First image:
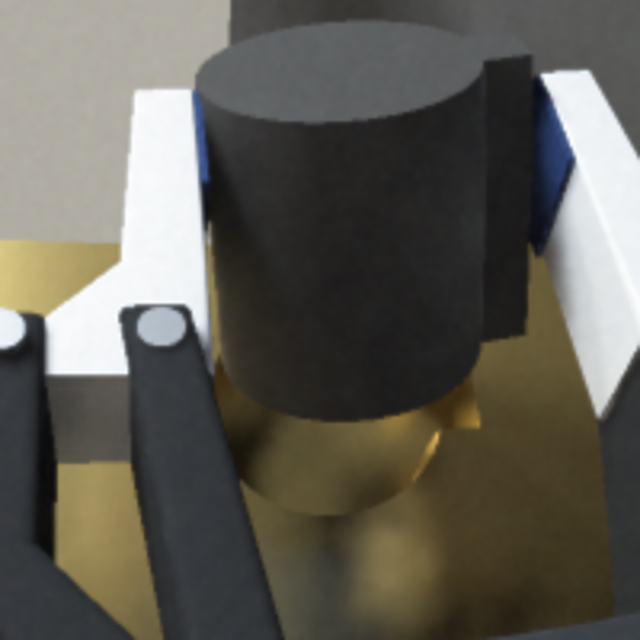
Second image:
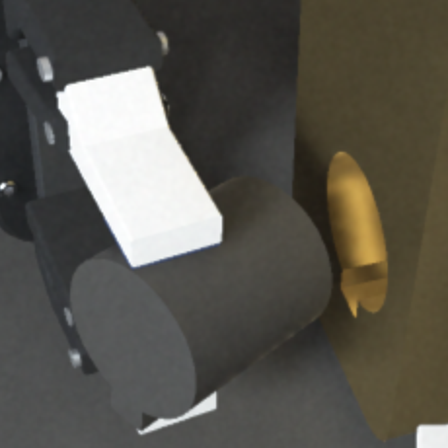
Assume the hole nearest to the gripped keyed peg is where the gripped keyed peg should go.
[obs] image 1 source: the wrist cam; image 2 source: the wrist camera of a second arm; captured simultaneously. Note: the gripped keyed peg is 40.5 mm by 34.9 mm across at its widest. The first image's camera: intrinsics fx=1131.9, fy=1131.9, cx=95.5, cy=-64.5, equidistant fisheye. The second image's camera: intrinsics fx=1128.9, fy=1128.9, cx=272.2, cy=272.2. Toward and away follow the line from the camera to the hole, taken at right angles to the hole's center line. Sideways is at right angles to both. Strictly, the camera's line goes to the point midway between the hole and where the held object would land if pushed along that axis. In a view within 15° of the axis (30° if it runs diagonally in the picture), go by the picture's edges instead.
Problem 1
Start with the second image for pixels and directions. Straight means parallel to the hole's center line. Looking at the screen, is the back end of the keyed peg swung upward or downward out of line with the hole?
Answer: downward

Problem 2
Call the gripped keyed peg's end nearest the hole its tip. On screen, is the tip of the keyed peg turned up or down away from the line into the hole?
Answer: up

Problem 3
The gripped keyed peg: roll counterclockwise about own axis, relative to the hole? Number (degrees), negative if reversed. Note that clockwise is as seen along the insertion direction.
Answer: 1.3

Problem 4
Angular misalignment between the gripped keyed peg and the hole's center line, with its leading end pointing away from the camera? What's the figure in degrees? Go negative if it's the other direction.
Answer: 26.9

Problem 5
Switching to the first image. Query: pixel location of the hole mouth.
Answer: (325, 404)

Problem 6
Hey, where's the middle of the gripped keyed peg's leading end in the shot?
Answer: (351, 343)

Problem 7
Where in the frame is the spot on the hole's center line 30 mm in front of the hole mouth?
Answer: (366, 307)

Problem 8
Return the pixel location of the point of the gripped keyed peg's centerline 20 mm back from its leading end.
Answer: (346, 212)

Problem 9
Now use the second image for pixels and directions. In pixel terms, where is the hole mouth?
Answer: (355, 232)

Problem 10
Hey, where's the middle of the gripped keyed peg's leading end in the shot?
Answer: (268, 252)

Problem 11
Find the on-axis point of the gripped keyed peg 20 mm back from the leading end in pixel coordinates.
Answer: (202, 294)

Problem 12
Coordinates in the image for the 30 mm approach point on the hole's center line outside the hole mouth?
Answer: (223, 262)

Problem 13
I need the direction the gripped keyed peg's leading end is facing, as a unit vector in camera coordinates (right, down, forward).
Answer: [0.66, -0.44, 0.61]

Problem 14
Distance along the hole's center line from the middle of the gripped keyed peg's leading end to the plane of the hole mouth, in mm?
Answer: 20.0 mm

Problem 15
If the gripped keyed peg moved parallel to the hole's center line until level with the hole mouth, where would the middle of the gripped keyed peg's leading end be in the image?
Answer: (355, 232)

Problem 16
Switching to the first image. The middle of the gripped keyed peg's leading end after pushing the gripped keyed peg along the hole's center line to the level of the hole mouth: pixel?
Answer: (325, 404)

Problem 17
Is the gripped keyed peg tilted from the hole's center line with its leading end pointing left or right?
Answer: Right

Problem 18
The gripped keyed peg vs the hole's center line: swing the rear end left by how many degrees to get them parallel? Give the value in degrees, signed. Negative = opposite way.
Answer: -20.0
